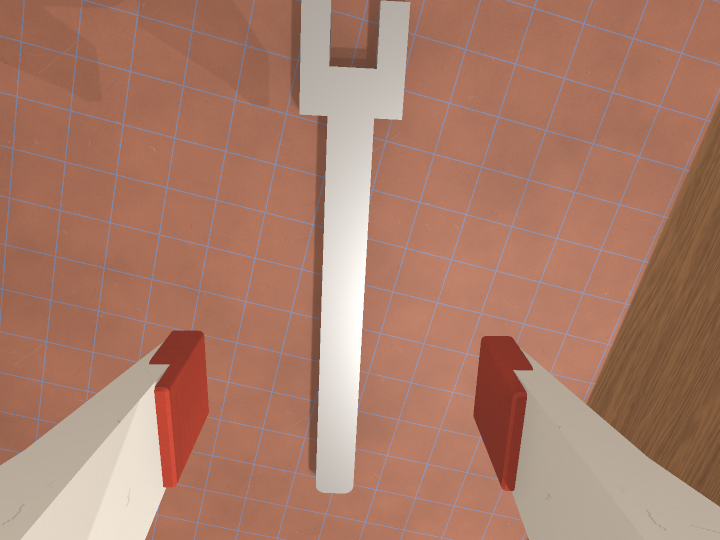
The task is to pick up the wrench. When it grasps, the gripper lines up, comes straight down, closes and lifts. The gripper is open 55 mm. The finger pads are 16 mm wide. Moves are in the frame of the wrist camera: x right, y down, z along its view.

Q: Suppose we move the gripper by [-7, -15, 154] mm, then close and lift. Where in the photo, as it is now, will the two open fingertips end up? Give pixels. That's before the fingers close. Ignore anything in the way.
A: [281, 281] and [393, 283]

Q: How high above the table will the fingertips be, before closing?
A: 16 mm

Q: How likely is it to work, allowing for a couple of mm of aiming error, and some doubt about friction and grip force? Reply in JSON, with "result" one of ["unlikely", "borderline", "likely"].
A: {"result": "unlikely"}
